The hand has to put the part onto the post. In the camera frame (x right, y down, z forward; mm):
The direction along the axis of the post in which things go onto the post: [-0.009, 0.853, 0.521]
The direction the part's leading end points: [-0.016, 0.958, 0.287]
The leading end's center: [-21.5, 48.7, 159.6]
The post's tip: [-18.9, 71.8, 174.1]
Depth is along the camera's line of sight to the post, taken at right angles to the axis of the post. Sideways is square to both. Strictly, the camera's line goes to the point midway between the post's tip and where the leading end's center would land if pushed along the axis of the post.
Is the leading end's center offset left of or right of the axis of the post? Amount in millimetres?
left, 2.8 mm
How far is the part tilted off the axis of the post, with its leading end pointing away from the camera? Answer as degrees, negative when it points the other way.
-14
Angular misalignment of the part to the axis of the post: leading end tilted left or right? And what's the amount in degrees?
left, 3°
